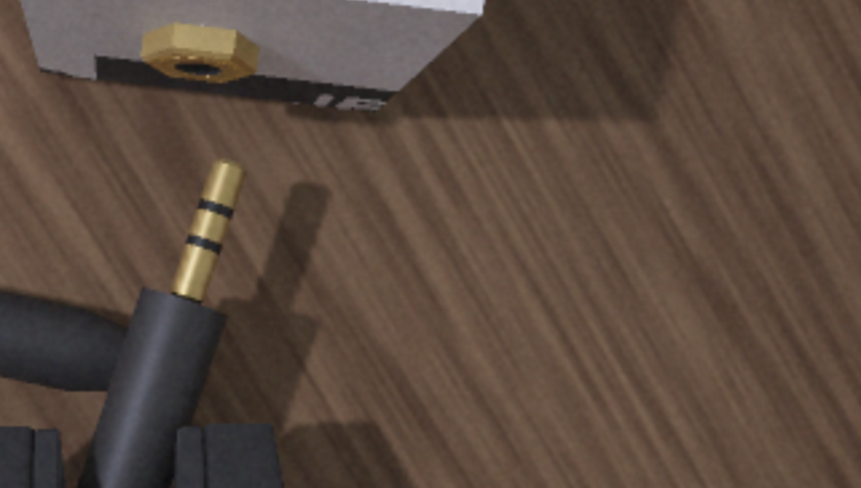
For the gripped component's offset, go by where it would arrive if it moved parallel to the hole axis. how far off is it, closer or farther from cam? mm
farther, 9 mm
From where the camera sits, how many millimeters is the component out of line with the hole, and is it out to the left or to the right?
4 mm, to the right
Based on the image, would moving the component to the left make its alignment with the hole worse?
No
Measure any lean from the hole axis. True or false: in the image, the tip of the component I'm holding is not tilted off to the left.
True
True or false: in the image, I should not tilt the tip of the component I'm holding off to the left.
False
